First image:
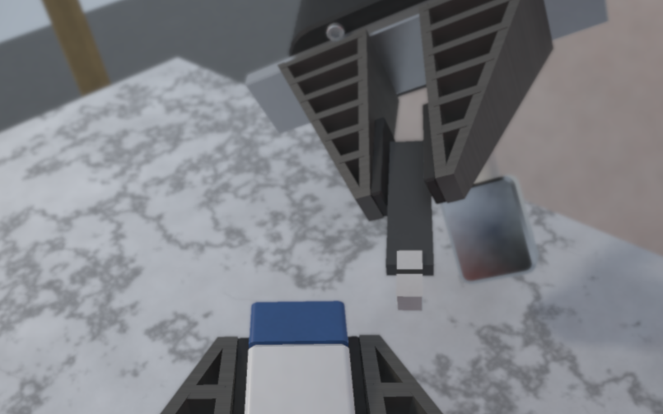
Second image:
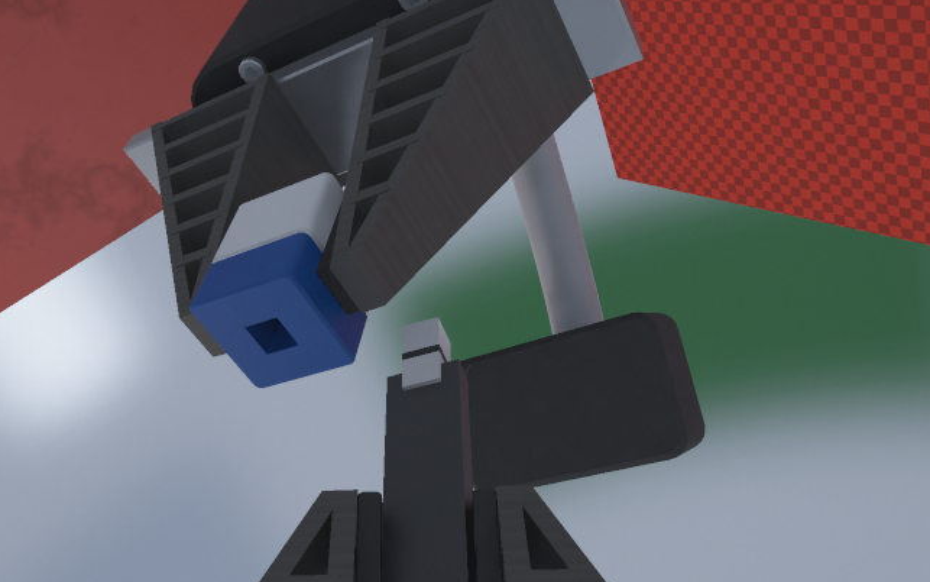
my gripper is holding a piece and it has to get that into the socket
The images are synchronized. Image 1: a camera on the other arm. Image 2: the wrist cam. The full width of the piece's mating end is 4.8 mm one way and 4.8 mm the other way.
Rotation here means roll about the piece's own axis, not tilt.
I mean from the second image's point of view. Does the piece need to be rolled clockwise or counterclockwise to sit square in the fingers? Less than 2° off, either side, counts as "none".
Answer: Clockwise
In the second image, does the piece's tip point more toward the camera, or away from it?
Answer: Away
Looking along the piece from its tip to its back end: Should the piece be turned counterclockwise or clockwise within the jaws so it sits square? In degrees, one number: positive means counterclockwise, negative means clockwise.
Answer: 18.4
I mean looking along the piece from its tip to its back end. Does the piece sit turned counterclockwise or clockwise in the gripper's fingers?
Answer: Clockwise
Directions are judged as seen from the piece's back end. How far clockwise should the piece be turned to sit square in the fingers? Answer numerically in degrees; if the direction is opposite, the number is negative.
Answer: 18.4
